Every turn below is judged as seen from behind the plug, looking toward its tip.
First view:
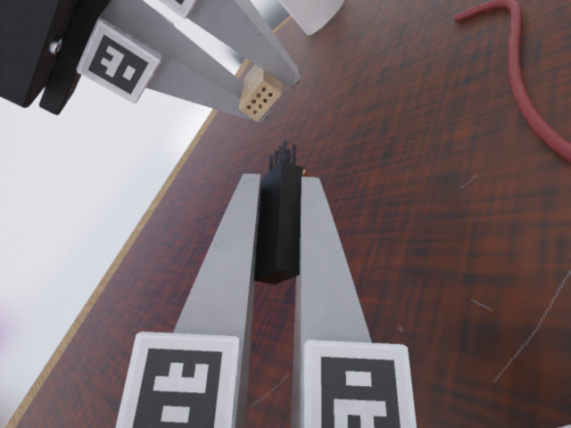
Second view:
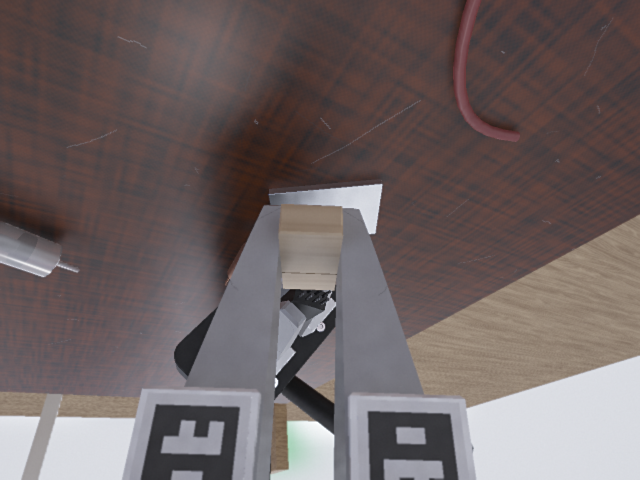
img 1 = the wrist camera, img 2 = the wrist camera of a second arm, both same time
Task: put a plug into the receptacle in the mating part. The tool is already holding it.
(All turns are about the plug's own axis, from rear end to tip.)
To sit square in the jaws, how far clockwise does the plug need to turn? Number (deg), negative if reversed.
-28

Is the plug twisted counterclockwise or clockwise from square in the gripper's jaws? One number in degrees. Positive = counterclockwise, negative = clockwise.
-28
